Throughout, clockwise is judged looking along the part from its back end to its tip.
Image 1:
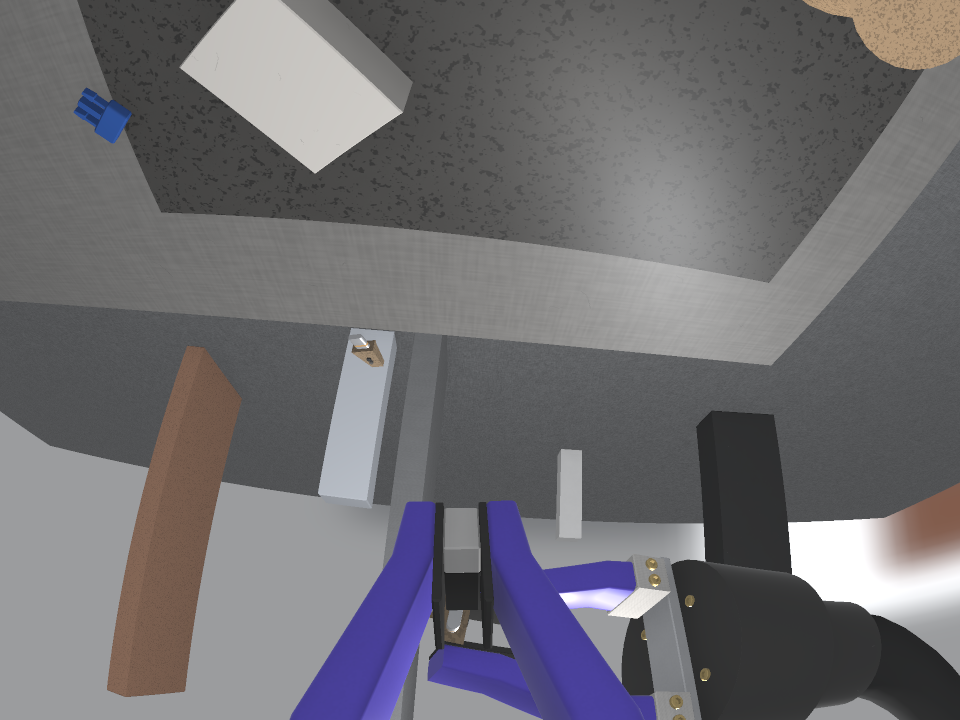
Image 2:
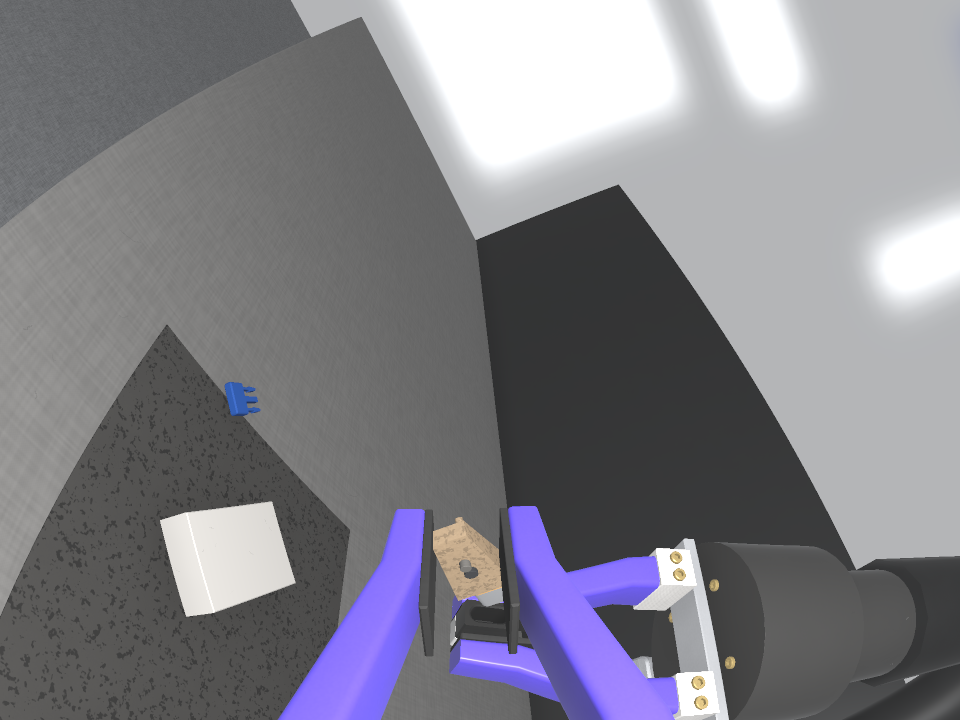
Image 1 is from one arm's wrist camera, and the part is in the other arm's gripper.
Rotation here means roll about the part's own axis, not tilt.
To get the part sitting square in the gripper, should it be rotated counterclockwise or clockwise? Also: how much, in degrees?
Clockwise, 7.5 degrees
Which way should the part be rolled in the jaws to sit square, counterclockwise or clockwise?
Clockwise
